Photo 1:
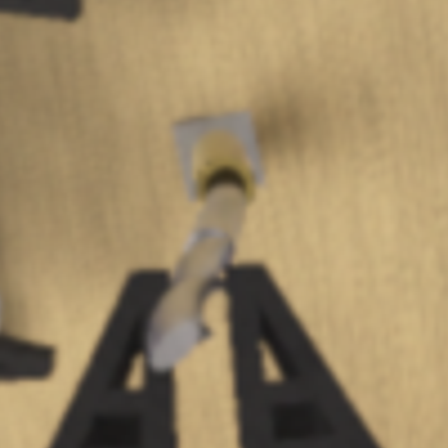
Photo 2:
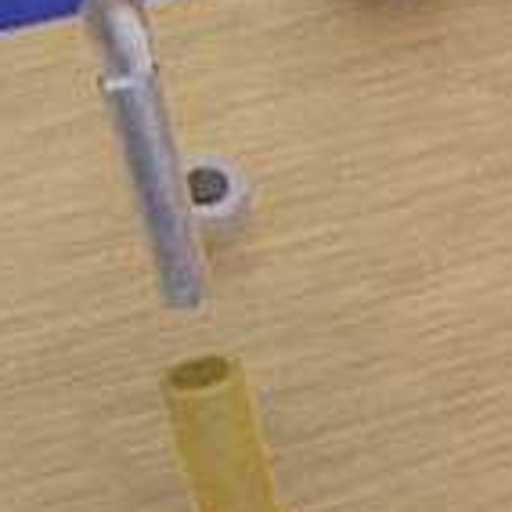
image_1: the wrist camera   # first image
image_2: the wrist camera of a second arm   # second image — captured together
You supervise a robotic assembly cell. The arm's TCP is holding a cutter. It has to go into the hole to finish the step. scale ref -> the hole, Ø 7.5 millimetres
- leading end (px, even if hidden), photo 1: (226, 204)
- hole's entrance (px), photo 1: (225, 187)
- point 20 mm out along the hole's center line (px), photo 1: (231, 215)
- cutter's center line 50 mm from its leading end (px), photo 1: (190, 303)
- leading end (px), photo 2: (185, 297)
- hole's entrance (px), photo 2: (200, 372)
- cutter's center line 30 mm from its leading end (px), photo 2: (124, 60)
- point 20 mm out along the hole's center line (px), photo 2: (160, 219)
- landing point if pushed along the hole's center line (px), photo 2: (205, 372)
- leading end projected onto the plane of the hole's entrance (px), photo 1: (223, 190)
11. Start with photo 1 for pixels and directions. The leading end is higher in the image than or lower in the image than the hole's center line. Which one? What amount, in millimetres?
lower, 0.6 mm
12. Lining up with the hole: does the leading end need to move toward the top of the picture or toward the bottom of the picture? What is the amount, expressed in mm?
up, 0.6 mm
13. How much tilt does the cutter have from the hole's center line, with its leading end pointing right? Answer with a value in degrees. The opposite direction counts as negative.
+7
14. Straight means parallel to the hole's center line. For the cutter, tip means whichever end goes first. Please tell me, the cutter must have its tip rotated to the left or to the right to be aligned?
To the left.
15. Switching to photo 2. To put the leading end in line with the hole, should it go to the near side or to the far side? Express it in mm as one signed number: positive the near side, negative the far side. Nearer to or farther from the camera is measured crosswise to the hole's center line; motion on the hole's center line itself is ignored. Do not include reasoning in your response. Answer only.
-0.4
